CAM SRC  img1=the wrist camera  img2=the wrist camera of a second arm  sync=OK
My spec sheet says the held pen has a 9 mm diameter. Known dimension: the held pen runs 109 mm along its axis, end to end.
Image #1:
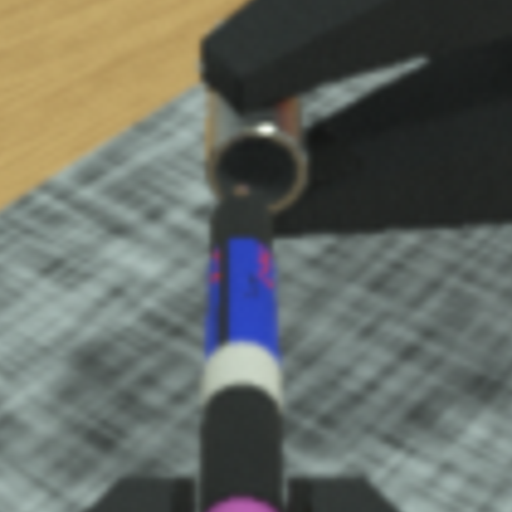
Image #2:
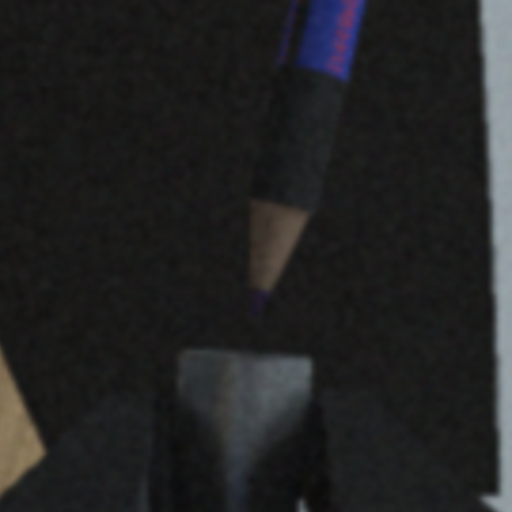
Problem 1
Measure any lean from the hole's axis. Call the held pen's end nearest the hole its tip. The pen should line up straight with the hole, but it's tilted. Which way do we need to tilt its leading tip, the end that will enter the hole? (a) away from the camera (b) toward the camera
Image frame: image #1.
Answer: b

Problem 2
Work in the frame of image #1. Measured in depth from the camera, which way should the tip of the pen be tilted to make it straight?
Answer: Toward the camera

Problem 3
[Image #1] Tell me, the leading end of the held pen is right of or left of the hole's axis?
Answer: left

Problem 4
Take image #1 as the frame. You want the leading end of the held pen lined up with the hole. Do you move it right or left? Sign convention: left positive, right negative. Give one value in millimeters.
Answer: -2.4

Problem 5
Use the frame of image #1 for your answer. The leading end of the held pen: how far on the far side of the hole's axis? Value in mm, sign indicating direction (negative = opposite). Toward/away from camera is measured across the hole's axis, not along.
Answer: -0.3

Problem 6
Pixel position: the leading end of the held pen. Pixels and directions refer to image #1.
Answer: (241, 186)

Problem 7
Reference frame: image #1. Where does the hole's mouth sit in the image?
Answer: (256, 172)

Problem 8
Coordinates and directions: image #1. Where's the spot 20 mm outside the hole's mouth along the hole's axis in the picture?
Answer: (259, 240)

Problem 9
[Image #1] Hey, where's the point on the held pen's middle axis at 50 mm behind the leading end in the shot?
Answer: (241, 326)

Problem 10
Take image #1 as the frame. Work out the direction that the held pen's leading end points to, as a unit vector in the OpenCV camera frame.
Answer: [0.02, -0.30, 0.95]

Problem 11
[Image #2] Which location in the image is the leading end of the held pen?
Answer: (253, 316)

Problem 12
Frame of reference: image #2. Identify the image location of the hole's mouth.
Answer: (246, 354)

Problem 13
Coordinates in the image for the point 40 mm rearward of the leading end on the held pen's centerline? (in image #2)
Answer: (325, 14)

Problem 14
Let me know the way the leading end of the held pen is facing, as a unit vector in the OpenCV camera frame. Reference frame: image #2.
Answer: [-0.23, 0.96, -0.14]

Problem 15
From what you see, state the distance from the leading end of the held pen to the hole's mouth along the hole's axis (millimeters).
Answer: 4.8 mm

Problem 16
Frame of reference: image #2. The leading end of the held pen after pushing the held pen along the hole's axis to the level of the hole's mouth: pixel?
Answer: (250, 354)

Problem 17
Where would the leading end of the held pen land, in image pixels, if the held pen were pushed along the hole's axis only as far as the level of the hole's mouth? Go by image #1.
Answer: (241, 171)

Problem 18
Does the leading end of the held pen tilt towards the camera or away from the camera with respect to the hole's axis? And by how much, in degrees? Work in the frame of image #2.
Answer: away, 1°

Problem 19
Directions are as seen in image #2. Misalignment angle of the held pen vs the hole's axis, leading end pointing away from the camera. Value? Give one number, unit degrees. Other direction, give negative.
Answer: +1
